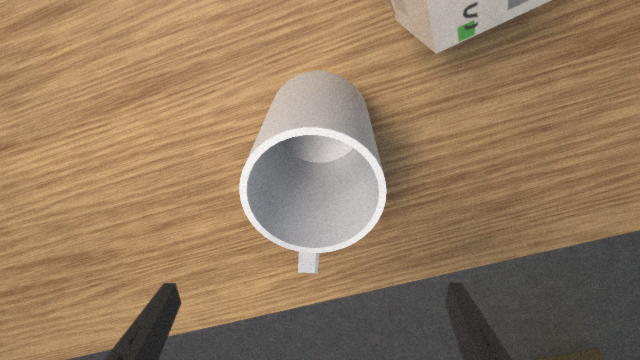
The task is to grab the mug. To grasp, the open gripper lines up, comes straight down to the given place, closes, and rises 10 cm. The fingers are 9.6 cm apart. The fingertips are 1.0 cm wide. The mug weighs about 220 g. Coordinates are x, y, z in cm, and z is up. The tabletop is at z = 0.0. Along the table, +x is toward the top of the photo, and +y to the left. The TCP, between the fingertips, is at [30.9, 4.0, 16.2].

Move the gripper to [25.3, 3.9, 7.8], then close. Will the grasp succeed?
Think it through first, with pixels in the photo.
Open fingertips: [243, 257] and [396, 257]
Their height above the table: 7.8 cm
Way in: clear.
The fingers overlap it by 1.4 cm from their tips.
Width at the pads: 1.1 cm
Once gripped, the pads press on it head-on.
Weight: about 220 g
Center of mass: [316, 156], 5.4 cm horizontally from the middle of where it's gripped
The pads can hold that.
Answer: Yes.

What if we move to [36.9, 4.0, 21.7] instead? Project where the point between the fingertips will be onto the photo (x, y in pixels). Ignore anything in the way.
[289, 283]
